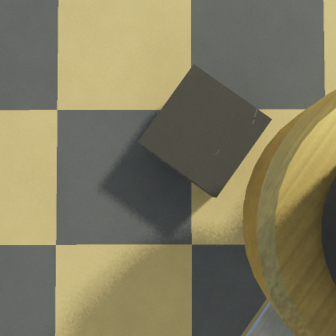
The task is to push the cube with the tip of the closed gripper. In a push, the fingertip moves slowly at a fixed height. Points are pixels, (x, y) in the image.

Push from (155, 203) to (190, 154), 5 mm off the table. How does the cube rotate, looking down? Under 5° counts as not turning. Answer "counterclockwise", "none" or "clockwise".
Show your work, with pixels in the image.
In the image, it goes mostly up.
The center of mass is at (203, 135).
The push's line passes through the center of mass.
Pushing up, through the center of mass, slides it with almost no turn.
Answer: none
